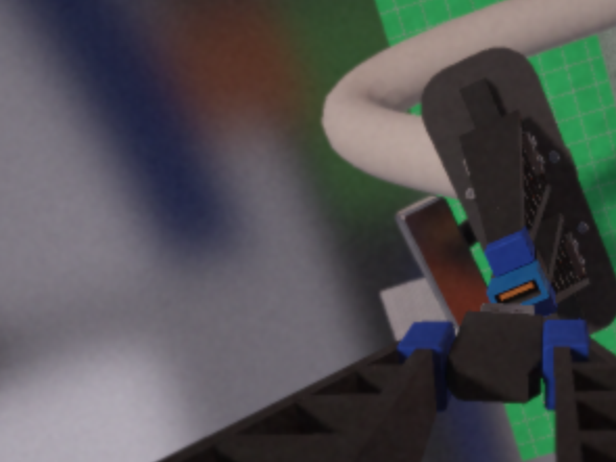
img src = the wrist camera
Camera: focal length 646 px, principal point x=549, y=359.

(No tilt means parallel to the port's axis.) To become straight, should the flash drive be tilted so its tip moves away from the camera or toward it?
It should be tilted so its tip moves toward the camera.
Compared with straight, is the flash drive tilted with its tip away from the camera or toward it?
It's tilted with its tip away from the camera.
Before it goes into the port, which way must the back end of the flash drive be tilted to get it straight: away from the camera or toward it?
The back end must be tilted 2.1° away from the camera.
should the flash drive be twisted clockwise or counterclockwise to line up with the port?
counterclockwise
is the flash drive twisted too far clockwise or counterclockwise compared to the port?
clockwise
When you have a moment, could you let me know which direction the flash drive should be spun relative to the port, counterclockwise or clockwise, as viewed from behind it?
Counterclockwise
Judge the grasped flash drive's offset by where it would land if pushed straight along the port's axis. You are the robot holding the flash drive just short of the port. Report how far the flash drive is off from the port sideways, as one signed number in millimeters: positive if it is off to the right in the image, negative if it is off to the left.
-2 mm
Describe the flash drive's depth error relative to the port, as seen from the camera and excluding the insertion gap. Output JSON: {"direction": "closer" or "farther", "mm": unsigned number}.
{"direction": "closer", "mm": 4}
